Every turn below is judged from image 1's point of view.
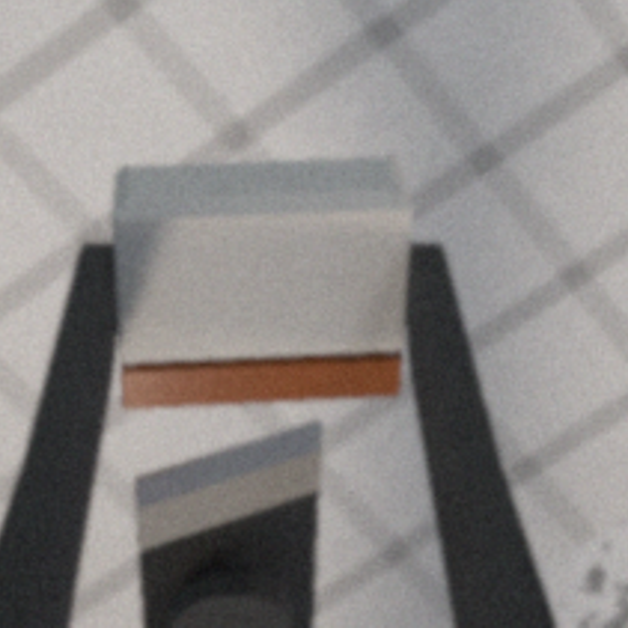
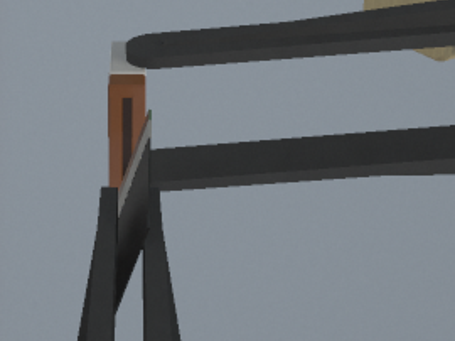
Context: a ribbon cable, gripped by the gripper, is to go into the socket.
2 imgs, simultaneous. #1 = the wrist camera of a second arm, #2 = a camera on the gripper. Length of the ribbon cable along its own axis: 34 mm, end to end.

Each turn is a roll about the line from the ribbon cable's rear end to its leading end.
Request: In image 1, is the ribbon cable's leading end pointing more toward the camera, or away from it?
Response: toward
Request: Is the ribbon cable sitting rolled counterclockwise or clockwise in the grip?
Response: counterclockwise
